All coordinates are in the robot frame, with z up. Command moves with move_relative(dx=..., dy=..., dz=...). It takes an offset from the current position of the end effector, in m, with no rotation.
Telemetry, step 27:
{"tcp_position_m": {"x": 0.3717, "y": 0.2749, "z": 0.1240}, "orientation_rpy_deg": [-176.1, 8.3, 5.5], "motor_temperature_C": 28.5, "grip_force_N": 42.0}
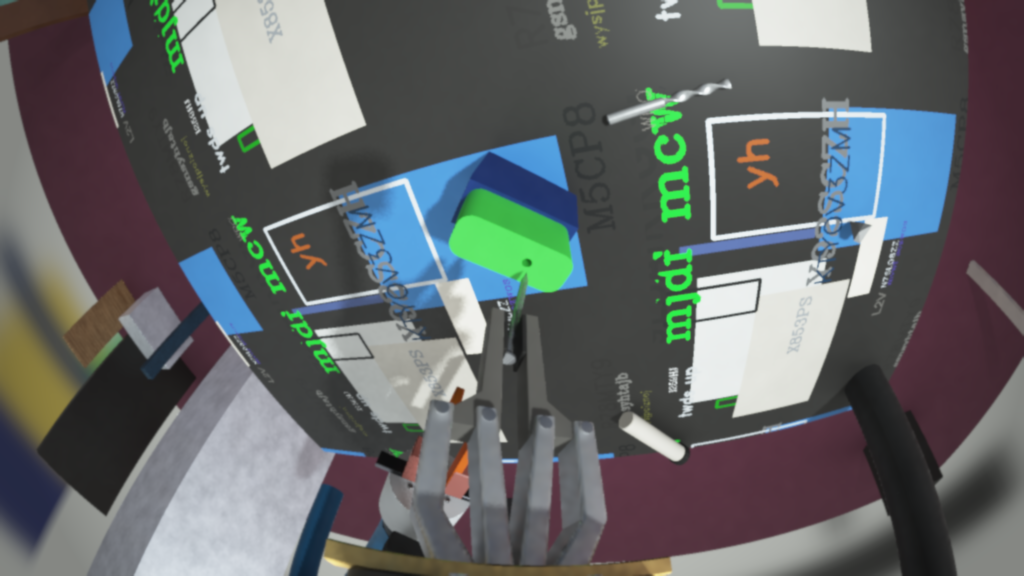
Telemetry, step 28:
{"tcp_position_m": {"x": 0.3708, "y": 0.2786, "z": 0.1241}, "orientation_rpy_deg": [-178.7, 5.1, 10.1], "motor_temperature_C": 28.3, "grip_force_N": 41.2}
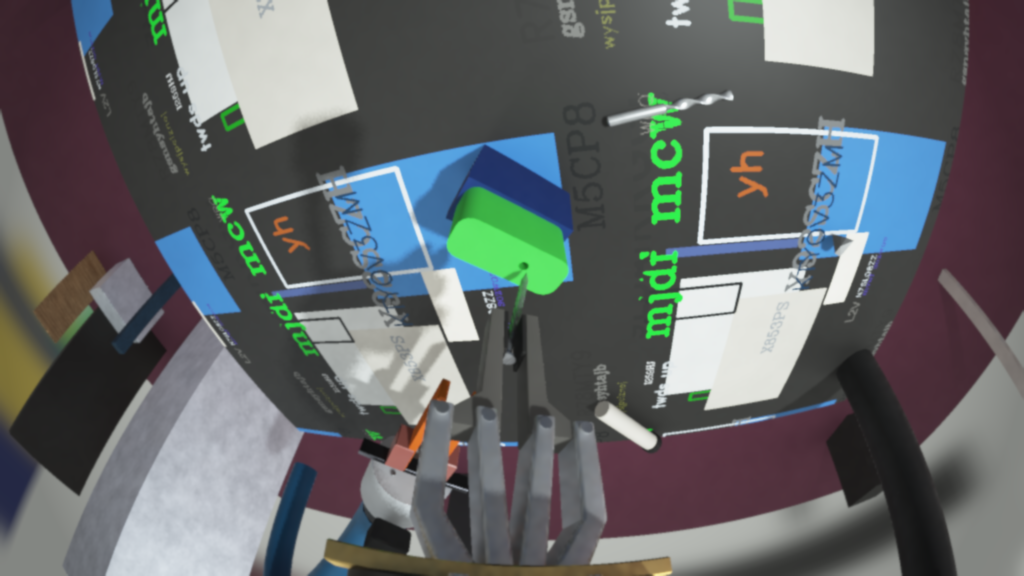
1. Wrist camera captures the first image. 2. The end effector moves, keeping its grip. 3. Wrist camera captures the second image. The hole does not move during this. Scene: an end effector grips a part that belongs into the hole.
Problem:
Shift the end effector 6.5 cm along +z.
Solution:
move_relative(dx=0.0000, dy=0.0000, dz=0.0650)
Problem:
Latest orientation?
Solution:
[-178.7, 5.1, 10.1]
